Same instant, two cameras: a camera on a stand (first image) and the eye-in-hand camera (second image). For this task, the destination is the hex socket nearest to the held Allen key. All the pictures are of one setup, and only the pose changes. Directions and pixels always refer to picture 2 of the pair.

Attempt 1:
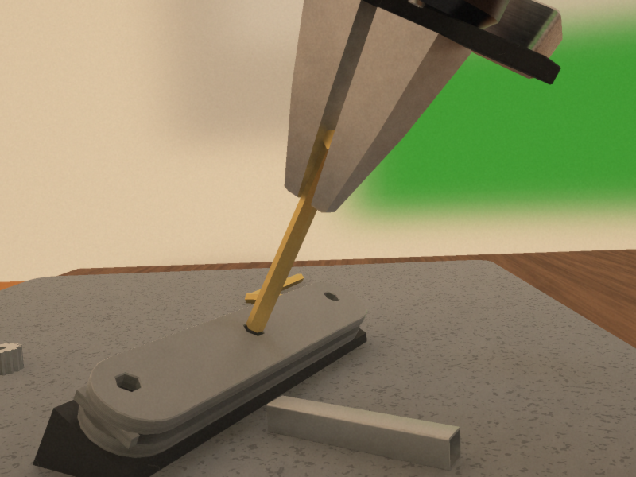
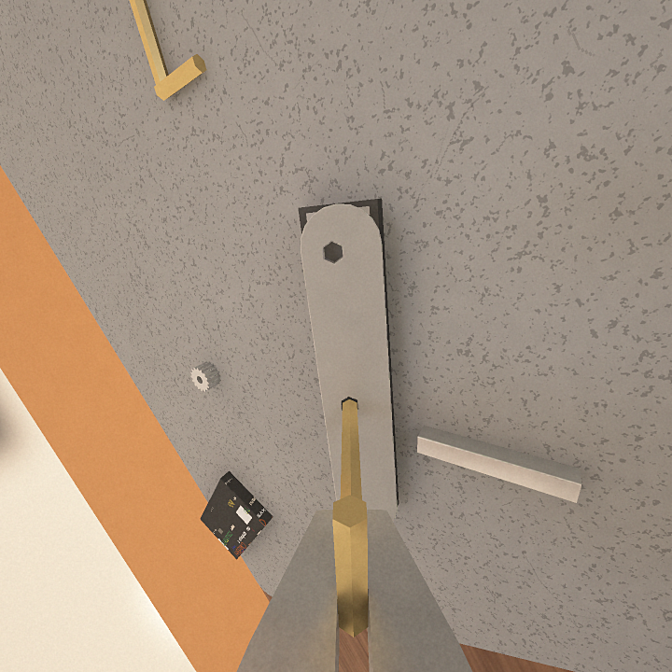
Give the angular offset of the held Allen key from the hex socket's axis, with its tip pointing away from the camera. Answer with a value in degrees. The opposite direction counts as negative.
0
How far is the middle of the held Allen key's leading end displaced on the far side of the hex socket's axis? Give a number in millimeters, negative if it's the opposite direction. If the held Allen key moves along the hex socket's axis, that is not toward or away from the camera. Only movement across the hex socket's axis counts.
0.0
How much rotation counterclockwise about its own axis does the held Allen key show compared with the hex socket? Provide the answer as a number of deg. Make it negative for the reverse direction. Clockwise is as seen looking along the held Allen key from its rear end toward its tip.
-4
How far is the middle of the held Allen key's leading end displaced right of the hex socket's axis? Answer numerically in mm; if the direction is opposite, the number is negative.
0.0
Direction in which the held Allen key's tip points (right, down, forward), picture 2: [0.02, -0.36, 0.93]

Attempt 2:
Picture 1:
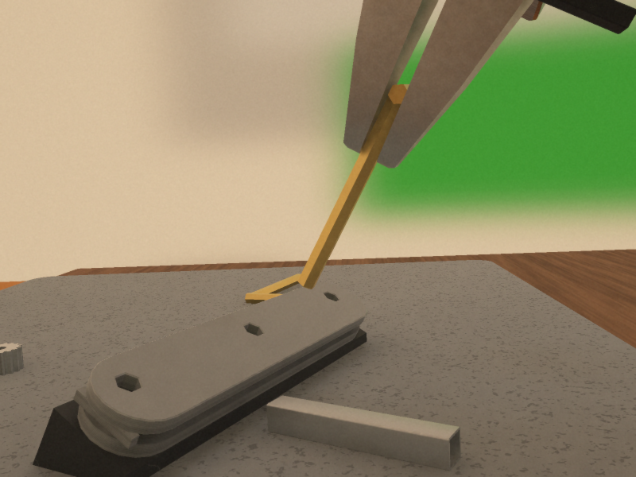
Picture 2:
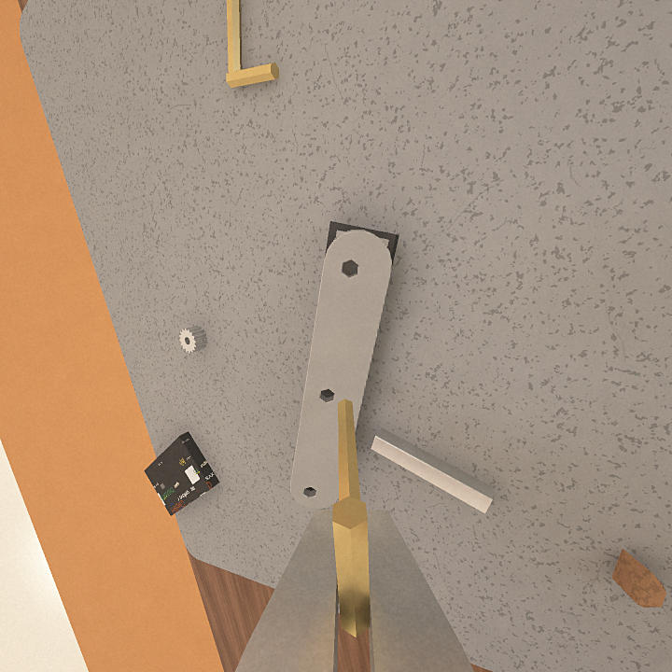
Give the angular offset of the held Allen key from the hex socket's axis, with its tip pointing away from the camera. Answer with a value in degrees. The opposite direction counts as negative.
0
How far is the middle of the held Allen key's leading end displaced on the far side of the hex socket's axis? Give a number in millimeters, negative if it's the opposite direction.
-10.0
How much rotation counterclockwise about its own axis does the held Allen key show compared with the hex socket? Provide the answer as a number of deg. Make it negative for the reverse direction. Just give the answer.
13
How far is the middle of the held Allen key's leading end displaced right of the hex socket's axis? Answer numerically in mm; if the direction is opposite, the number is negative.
9.1
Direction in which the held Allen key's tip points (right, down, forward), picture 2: [-0.01, -0.36, 0.93]
